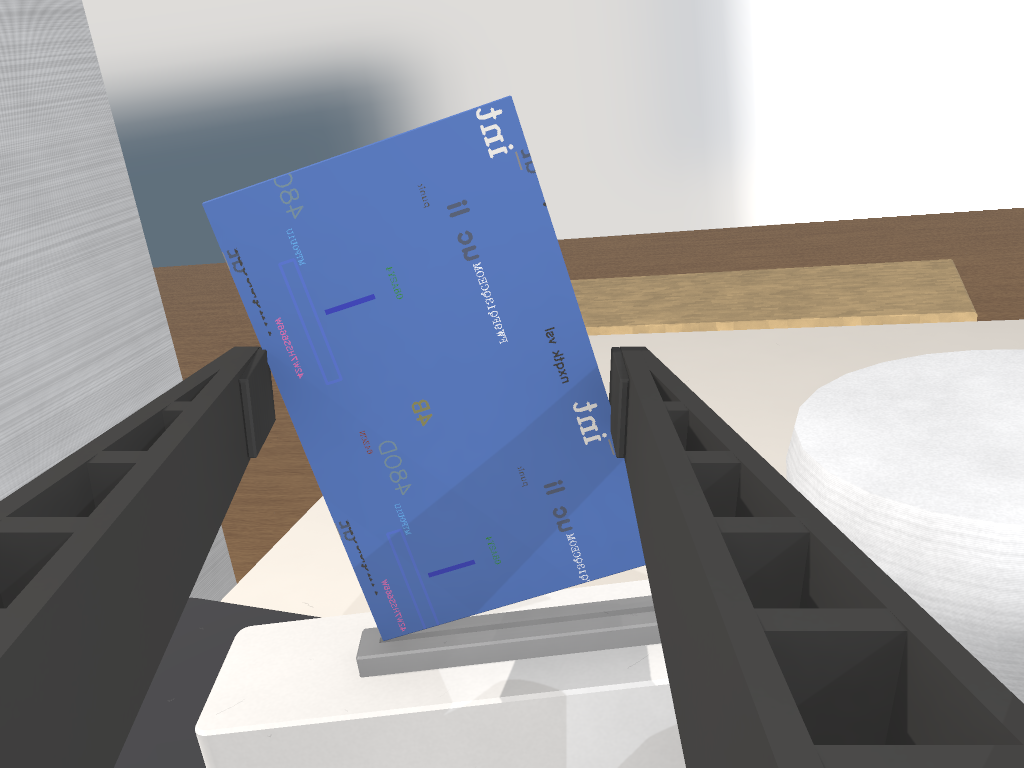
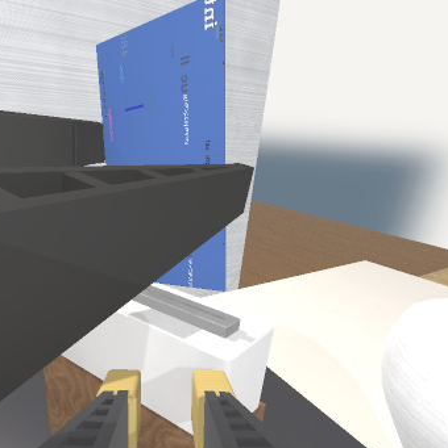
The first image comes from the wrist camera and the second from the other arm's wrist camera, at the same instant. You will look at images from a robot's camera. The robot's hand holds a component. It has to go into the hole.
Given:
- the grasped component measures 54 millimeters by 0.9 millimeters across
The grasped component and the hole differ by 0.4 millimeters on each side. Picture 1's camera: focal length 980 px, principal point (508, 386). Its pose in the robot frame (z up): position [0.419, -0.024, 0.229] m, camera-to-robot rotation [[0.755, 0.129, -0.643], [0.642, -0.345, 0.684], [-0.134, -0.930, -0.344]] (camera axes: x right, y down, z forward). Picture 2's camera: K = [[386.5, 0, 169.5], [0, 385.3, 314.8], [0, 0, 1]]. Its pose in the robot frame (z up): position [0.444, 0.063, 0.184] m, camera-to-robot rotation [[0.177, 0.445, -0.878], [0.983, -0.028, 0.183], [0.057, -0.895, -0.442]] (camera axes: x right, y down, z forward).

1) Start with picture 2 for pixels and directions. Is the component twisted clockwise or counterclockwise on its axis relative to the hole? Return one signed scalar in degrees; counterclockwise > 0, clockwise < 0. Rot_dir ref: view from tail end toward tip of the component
0
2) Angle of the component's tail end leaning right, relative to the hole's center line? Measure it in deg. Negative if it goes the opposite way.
-6
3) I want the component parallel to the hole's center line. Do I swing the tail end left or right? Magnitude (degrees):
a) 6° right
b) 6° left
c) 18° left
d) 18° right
a
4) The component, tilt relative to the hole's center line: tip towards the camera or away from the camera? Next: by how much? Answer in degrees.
towards, 10°
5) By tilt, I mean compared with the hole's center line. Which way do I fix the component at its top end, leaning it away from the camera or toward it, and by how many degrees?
Toward the camera, 10°
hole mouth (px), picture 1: (523, 623)
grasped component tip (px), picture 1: (519, 601)
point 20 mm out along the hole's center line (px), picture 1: (509, 530)
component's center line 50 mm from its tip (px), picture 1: (428, 353)
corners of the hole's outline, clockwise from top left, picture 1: (383, 637), (665, 604), (666, 609), (382, 642)
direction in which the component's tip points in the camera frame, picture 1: [0.32, 0.91, 0.26]
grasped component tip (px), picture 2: (164, 283)
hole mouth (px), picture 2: (164, 296)
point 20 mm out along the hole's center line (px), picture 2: (167, 246)
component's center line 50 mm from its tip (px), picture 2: (157, 142)
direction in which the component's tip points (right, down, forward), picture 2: [0.04, 0.96, 0.28]
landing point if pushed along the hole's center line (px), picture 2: (163, 296)
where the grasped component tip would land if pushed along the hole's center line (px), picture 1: (523, 624)
